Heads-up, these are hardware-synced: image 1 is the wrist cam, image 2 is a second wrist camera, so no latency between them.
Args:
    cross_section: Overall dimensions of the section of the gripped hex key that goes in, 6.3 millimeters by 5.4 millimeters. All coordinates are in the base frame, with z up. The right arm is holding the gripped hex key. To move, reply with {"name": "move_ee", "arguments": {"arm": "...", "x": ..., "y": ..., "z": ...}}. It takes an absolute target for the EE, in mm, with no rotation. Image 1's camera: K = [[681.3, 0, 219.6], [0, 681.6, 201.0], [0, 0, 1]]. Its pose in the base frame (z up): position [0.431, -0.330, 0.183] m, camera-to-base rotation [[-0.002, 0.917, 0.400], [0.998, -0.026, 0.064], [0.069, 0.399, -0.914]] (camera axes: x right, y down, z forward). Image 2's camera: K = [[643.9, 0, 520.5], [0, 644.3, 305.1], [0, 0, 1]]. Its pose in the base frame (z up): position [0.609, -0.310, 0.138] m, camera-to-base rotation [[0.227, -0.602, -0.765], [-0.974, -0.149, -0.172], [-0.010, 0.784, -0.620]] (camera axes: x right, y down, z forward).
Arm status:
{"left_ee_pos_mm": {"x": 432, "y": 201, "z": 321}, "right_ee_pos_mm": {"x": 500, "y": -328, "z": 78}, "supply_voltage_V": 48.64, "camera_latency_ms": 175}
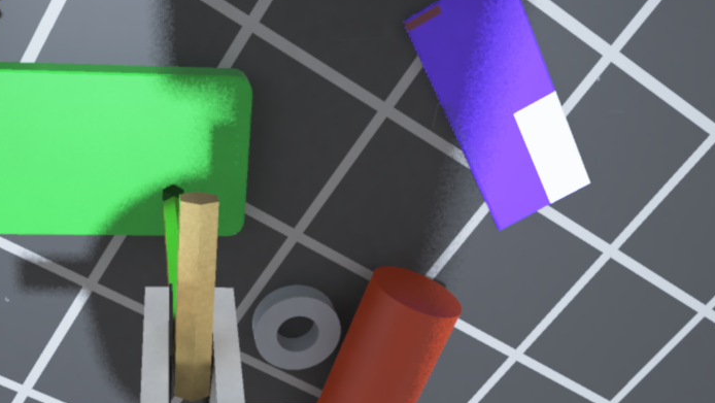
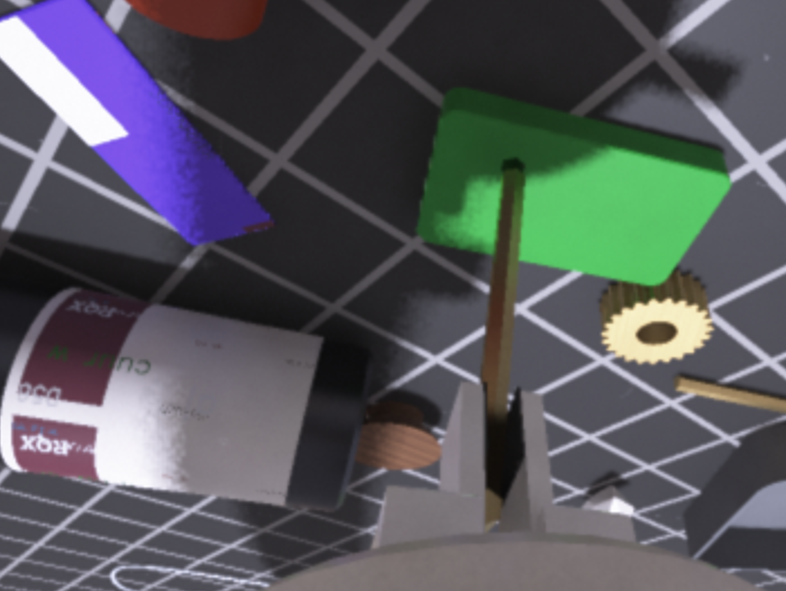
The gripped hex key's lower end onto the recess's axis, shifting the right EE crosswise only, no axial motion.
{"name": "move_ee", "arguments": {"arm": "right", "x": 499, "y": -328, "z": 78}}

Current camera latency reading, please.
175 ms

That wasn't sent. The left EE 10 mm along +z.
{"name": "move_ee", "arguments": {"arm": "left", "x": 432, "y": 201, "z": 331}}
